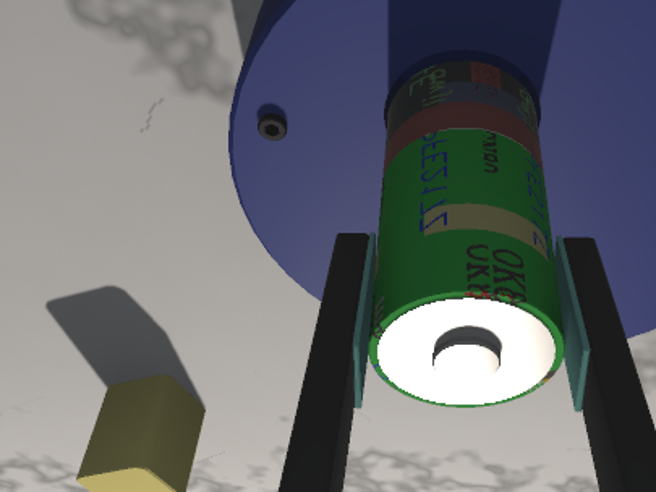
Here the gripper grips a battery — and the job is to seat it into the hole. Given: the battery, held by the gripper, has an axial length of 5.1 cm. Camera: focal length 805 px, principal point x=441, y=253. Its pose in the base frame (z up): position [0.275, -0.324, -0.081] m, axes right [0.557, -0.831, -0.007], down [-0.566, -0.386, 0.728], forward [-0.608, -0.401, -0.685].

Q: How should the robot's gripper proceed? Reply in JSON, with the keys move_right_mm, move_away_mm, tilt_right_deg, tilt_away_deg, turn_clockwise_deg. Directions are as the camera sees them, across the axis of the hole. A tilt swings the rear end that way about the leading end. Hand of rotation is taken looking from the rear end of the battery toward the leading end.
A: {"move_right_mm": 0.1, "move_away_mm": -0.1, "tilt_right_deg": 0, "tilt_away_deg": 0, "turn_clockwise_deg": 0}
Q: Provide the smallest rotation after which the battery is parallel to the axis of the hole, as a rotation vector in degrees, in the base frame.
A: [0, 0, 0]
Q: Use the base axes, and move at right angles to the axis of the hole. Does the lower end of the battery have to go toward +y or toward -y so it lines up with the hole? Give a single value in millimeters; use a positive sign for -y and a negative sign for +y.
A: 0.0
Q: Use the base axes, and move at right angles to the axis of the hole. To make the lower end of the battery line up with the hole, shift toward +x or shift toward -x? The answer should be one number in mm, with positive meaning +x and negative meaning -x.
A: 0.1
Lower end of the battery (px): x=461, y=123
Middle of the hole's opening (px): x=462, y=117
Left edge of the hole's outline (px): x=384, y=119
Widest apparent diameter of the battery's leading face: 148 px
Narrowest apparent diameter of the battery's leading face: 119 px
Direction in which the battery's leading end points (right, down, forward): [0.01, -0.73, 0.69]
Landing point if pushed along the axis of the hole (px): x=461, y=118
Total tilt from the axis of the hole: 0.3 degrees
